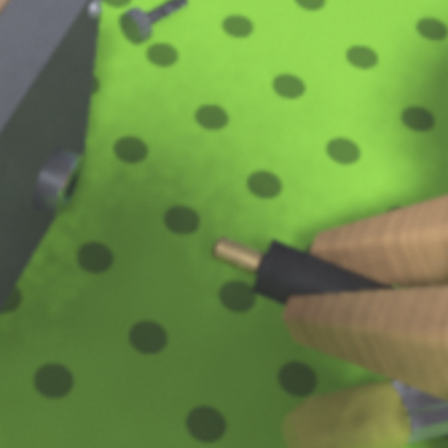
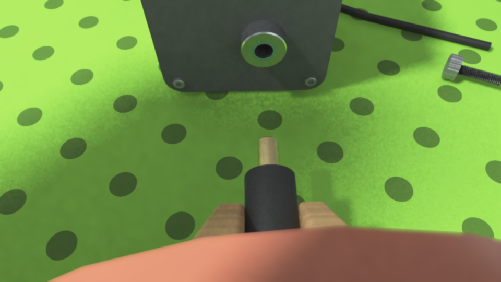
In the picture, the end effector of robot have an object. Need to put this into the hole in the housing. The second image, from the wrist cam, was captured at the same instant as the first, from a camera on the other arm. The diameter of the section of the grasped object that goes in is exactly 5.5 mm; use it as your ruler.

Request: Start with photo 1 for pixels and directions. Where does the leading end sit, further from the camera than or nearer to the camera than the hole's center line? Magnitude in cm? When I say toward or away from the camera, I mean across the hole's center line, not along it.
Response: 0.0 cm
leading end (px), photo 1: (214, 245)
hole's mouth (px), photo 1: (71, 187)
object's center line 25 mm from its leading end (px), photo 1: (324, 290)
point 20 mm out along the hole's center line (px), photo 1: (154, 221)
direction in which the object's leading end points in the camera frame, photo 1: [-0.90, -0.37, 0.21]
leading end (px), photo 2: (267, 140)
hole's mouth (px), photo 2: (263, 51)
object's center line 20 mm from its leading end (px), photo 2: (271, 211)
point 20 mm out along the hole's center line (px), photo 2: (266, 99)
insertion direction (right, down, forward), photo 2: [-0.01, -0.82, 0.57]
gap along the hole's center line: 3.4 cm
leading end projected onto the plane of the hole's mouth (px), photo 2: (263, 51)
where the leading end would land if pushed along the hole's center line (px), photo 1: (71, 186)
